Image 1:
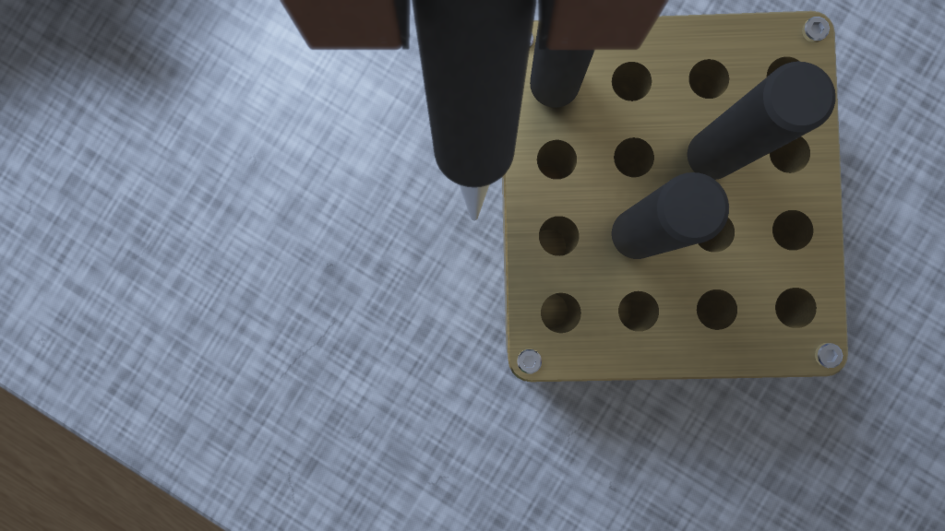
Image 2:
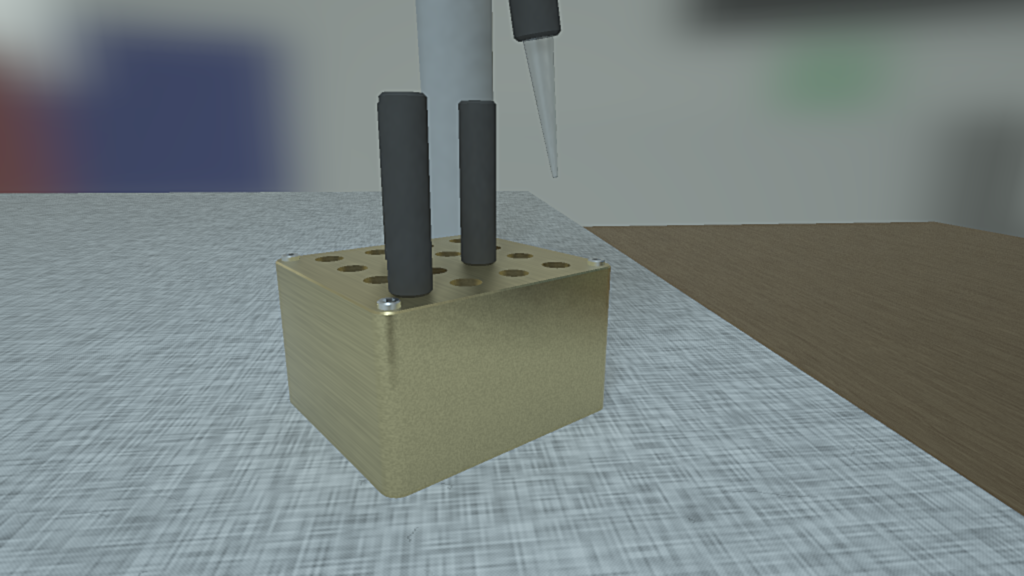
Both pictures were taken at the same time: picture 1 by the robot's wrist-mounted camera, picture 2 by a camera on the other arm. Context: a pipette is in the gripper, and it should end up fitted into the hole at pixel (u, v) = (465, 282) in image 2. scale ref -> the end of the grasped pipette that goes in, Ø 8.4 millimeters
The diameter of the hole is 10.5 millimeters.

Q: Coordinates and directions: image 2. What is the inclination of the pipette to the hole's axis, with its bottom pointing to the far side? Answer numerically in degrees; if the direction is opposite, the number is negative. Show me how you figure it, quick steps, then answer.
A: If it were straight, the pipette would be seen about 86° from end-on
It's seen about 80° from end-on
Its back end leans 86 - 80 = 6° to the near side, so its bottom points to the far side
=> 6
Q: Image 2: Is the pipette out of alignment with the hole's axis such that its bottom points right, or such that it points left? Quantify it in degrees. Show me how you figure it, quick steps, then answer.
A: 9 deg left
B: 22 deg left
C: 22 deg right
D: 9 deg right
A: Bottom at (555, 177)
30 mm back along its center line: (541, 70)
If it were straight, that would be at (558, 69)
The difference has a component of 16.8 px left
At about 3.55 px/mm, that's 16.8 / 3.55 = 4.7 mm
Its back end leans asin(4.7 / 30) = 9° that way, so its bottom points right
=> D
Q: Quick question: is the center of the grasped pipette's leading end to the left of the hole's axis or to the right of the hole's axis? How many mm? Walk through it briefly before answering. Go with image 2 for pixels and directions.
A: Bottom at (555, 177), hole at (465, 282)
Gap along the axis ≈ 33.7 mm
Pushed straight in, it lands at (552, 286)
Its miss has a component of 86.4 px right
Scale that way ≈ 3.16 px/mm
Offset = 86.4 / 3.16 = 27.3 mm
=> 27.3 mm right
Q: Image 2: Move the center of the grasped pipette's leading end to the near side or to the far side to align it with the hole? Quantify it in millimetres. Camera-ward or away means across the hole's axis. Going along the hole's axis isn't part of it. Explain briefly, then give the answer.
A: Bottom at (555, 177), hole at (465, 282)
Gap along the axis ≈ 33.7 mm
Pushed straight in, it lands at (552, 286)
Its miss has a component of 3.6 px to the near side
Scale that way ≈ 0.82 px/mm
Offset = 3.6 / 0.82 = 4.4 mm
=> 4.4 mm to the far side
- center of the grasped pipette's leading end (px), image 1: (474, 216)
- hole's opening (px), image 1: (556, 159)
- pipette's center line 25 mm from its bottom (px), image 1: (474, 178)
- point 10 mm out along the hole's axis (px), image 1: (560, 152)
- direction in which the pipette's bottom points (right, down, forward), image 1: [0.00, 0.21, 0.98]
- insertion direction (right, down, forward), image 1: [0.03, 0.04, 1.00]
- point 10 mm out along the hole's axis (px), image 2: (465, 251)
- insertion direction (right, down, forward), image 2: [-0.01, 0.96, 0.26]
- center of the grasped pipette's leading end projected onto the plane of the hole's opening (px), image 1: (478, 231)
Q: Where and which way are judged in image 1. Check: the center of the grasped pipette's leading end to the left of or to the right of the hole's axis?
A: left
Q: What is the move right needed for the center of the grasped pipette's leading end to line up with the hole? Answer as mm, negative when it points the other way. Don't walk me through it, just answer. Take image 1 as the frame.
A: 20.5
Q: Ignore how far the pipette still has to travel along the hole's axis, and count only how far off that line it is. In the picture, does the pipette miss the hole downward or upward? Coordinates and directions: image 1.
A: It misses downward in the picture.
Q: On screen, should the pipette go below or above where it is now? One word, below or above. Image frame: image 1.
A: above
